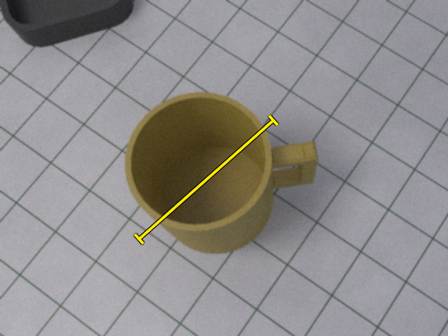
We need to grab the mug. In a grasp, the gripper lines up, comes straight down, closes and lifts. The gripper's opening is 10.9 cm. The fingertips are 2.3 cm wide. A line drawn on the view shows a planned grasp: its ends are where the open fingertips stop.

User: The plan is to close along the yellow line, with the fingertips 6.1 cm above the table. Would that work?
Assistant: Yes.
